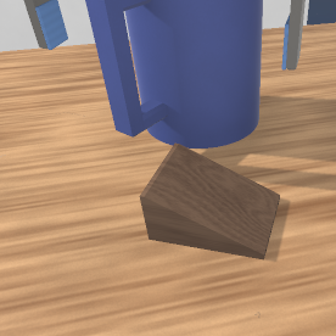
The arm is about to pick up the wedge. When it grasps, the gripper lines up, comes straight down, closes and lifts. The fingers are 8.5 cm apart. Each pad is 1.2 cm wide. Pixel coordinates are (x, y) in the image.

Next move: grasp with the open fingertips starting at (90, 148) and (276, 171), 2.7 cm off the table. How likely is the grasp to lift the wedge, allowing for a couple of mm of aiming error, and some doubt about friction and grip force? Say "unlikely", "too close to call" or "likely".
unlikely
